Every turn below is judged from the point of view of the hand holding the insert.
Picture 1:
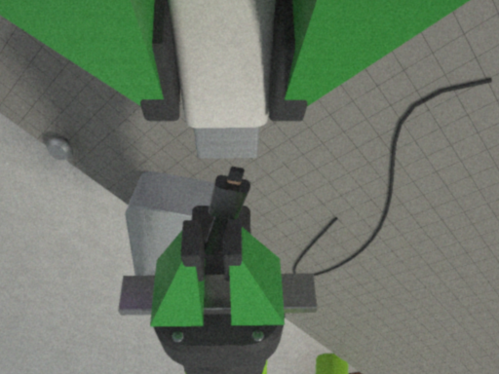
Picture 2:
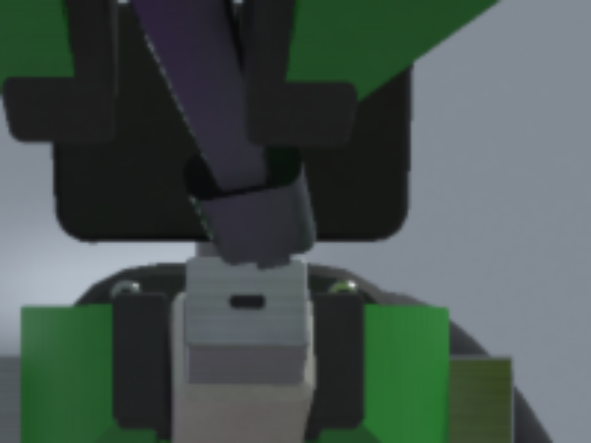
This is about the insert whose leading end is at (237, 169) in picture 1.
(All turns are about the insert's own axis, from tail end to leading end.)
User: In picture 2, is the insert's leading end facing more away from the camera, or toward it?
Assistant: Away
